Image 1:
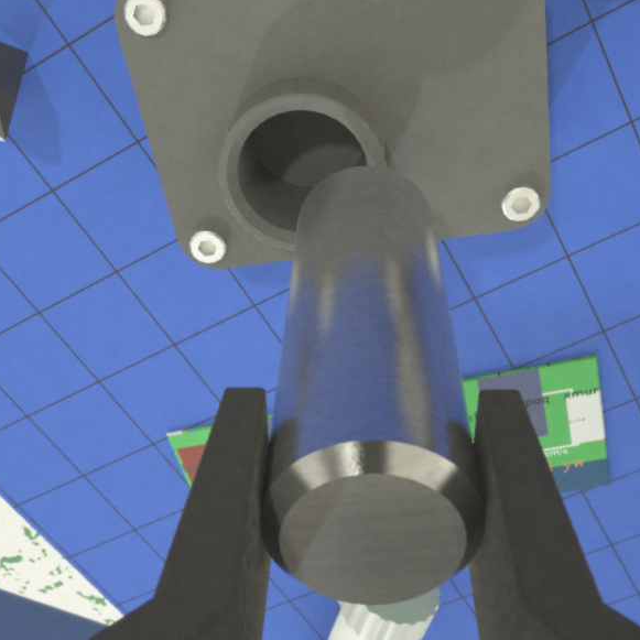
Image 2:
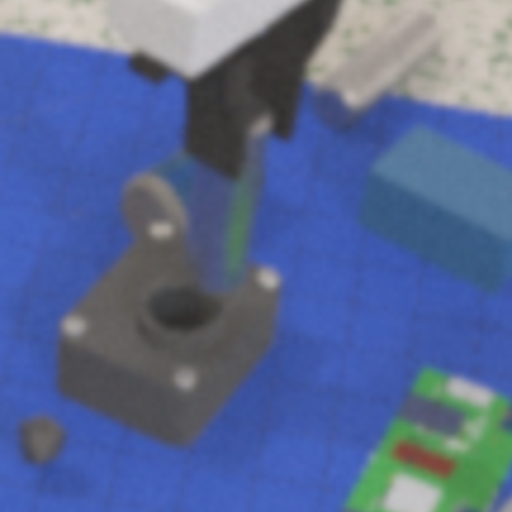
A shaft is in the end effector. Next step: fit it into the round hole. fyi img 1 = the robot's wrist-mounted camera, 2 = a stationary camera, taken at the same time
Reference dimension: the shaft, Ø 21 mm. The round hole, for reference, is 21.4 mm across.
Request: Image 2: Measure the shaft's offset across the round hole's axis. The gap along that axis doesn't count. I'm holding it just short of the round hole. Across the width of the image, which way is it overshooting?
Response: To the right.
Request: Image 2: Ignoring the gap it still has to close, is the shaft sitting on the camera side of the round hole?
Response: No
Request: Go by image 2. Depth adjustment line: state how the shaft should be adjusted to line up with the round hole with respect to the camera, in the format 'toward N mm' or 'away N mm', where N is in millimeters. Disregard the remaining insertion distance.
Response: toward 6.3 mm
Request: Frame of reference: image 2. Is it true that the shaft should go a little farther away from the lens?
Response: No
